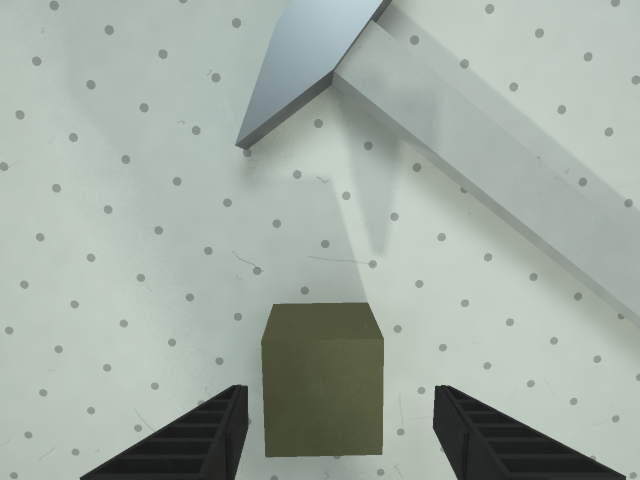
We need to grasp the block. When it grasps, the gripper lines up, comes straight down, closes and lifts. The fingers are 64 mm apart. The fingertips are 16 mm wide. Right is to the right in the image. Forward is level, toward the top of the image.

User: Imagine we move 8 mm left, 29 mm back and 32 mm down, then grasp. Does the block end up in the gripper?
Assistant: No

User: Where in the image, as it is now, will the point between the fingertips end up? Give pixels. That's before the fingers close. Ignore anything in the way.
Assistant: [317, 426]

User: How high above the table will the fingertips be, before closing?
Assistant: 9 mm

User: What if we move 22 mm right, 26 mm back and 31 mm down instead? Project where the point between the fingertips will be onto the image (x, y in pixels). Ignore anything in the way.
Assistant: [386, 421]

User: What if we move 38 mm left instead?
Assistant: [231, 407]

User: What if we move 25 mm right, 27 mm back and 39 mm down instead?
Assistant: [390, 412]
